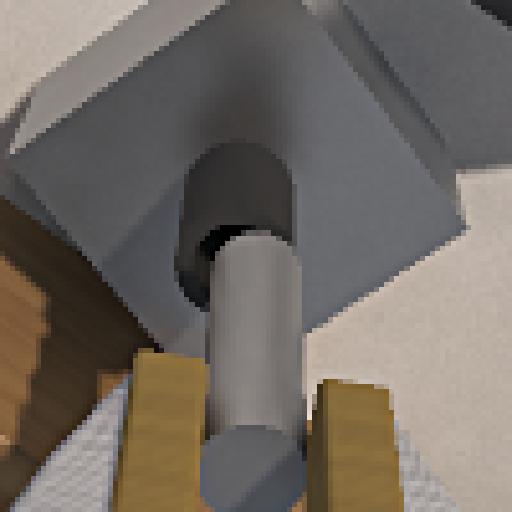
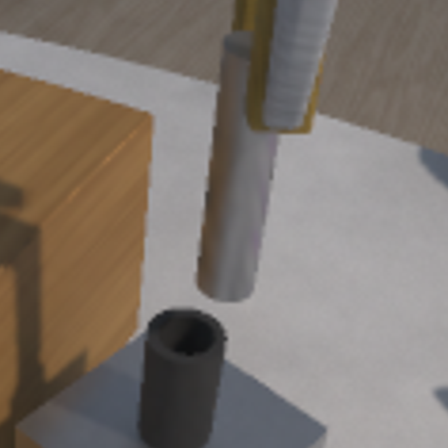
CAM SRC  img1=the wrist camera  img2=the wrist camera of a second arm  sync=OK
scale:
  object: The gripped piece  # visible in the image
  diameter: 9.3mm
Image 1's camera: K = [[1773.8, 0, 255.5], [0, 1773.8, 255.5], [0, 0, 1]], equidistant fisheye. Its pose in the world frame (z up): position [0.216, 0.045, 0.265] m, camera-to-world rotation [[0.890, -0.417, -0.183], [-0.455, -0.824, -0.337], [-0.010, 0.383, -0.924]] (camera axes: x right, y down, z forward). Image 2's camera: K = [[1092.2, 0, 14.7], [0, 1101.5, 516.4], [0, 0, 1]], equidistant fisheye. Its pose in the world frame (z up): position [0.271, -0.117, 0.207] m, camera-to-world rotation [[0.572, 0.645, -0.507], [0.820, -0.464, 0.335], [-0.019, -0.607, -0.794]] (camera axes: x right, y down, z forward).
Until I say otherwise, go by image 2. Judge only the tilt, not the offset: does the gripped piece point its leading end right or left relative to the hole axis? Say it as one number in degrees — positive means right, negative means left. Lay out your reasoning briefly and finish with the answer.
Leading end at [224, 283]
20 mm back along its center line: [240, 178]
If it were straight, that would be at [240, 178]
The difference has a component of 0.0 px right
At about 6.93 px/mm, that's 0.0 / 6.93 = 0.0 mm
Its tail end leans asin(0.0 / 20) = 0° that way
Answer: 0
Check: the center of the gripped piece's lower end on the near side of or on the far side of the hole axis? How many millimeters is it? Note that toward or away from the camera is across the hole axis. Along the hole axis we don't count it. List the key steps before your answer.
Image 2: leading end at [224, 283], hole at [186, 334]
Image 1: leading end at [256, 274], hole at [235, 264]
Let g be the gap along the axis, d the offset away from image 2's camera, and s the offset to the right in image 2
s ≈ 4.9 mm
In image 2 it looks 8.8 mm out along the axis: 0.74 g + 0.68 d - 0.01 s = 8.8
In image 1 it looks 2.2 mm across the axis (right is positive): -0.96 d + 0.29 s = 2.2
Solving: g = 12.7 mm, d = -0.8 mm
Answer: 0.8 mm to the near side
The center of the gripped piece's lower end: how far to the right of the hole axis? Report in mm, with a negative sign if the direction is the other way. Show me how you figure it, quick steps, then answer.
Leading end at [224, 283], hole at [186, 334]
Gap along the axis ≈ 12.8 mm
Pushed straight in, it lands at [215, 342]
Its miss has a component of 29.9 px right
Scale that way ≈ 6.06 px/mm
Offset = 29.9 / 6.06 = 4.9 mm
Answer: +4.9
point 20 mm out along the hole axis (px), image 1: [231, 342]
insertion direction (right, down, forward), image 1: [0.01, -0.38, 0.92]
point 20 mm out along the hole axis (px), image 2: [198, 239]
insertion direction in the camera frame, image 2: [0.02, 0.61, 0.79]
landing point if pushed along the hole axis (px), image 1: [257, 228]
